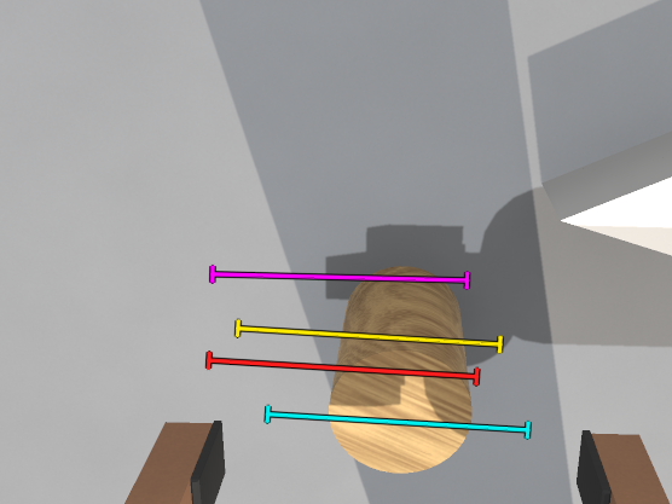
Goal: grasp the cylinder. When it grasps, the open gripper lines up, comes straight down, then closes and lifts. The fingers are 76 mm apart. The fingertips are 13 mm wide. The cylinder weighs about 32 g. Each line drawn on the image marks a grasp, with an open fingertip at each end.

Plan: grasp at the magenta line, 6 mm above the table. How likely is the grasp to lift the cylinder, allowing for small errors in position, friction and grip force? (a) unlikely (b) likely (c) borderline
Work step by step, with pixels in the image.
Open fingertips: (212, 274) and (467, 280)
Way in: clear.
The fingers overlap it by 46 mm from their tips.
They only catch its edge, so the first finger pushes it aside.
Answer: a
